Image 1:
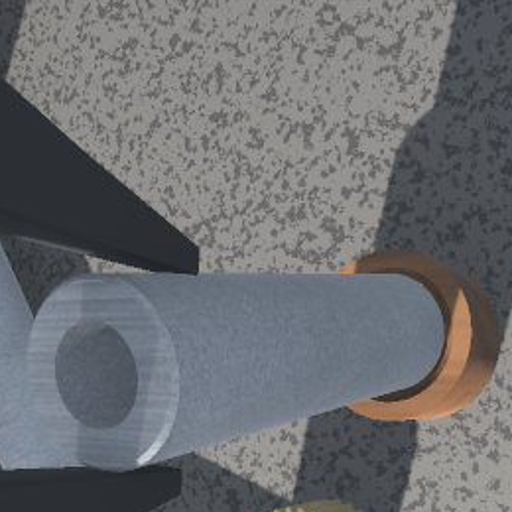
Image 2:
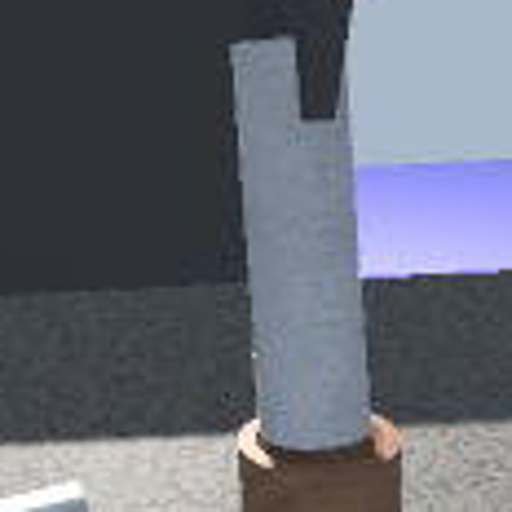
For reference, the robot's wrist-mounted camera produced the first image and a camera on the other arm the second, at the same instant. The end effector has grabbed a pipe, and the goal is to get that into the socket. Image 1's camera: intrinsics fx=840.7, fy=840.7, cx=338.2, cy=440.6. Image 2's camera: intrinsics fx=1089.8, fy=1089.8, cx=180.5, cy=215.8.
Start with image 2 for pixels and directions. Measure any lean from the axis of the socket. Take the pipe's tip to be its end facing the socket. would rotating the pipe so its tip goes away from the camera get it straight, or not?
yes

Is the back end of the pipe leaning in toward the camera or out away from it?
away

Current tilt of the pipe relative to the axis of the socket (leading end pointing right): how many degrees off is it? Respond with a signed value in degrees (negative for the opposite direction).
3

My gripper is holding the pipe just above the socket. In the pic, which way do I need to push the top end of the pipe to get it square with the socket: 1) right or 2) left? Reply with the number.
1

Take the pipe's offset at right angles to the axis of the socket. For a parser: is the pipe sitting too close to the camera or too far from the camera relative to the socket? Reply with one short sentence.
It is too close to the camera.

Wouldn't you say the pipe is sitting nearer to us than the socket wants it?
Yes
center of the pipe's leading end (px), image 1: (389, 332)
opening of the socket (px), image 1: (388, 335)
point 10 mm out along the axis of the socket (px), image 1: (372, 332)
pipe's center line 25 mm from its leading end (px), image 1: (344, 339)
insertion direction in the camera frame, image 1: [0.45, -0.04, 0.89]
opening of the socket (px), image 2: (318, 437)
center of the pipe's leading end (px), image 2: (315, 431)
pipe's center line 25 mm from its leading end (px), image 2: (309, 340)
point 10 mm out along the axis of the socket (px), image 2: (318, 403)
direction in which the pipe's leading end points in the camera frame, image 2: [0.08, 0.99, 0.10]
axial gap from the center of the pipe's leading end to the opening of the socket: 2.1 mm
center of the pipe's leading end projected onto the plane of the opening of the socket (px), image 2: (316, 439)
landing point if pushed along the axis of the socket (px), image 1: (393, 333)

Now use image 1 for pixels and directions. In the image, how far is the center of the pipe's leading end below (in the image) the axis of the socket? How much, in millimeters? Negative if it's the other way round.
-0.7

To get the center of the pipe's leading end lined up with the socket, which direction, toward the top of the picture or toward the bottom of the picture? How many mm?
0.7 mm down
